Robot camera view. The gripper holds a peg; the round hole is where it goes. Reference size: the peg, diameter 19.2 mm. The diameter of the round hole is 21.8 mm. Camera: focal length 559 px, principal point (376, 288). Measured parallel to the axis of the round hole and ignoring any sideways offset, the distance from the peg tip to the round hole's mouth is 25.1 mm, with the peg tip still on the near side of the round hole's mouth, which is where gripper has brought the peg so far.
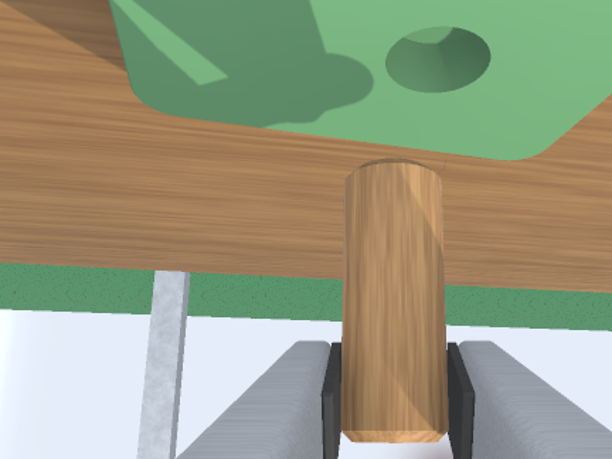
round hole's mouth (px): (437, 62)
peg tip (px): (392, 175)
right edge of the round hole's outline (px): (490, 60)
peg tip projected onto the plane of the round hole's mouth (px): (391, 65)
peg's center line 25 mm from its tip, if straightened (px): (393, 298)
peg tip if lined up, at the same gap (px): (440, 174)
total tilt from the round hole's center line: 0°
